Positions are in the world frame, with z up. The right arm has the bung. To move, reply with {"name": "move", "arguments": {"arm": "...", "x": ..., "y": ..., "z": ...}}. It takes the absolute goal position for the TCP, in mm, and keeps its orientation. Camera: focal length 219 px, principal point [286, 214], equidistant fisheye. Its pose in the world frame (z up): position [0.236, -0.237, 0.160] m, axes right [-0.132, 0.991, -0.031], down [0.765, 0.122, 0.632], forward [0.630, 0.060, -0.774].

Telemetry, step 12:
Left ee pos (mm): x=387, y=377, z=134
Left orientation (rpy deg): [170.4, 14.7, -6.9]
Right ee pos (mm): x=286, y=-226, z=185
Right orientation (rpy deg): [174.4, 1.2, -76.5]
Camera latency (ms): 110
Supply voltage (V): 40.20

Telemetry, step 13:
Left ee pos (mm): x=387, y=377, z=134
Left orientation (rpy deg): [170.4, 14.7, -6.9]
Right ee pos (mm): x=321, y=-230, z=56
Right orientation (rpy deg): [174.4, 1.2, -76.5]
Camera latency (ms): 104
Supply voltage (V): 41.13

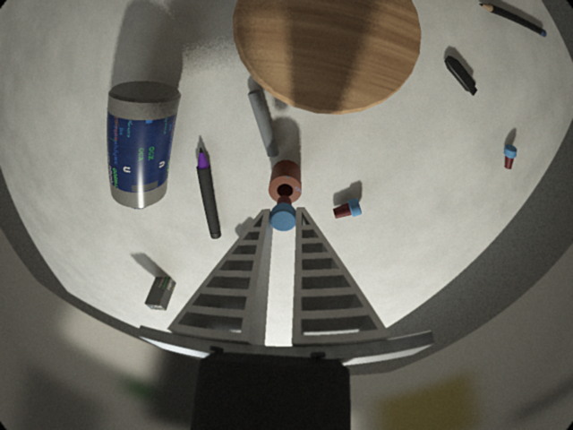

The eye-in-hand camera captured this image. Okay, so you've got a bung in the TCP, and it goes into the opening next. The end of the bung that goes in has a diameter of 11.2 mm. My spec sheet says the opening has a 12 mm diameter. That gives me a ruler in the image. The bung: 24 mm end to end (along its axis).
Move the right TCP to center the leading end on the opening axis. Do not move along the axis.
{"name": "move", "arguments": {"arm": "right", "x": 321, "y": -230, "z": 56}}
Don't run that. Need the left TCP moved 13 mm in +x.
{"name": "move", "arguments": {"arm": "left", "x": 400, "y": 377, "z": 134}}
